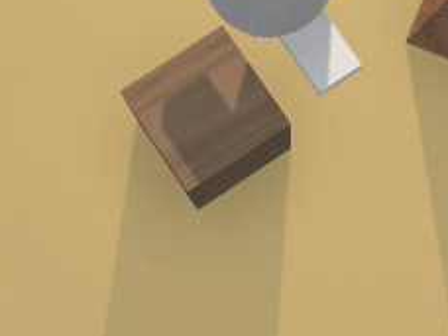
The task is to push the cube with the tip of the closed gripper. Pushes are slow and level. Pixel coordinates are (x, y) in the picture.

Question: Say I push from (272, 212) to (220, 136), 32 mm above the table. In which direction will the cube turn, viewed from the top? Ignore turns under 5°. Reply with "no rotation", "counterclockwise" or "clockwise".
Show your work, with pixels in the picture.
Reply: In the picture, it goes mostly up.
The center of mass is at (209, 121).
The push's line passes through the center of mass.
Pushing up, through the center of mass, slides it with almost no turn.
Answer: no rotation
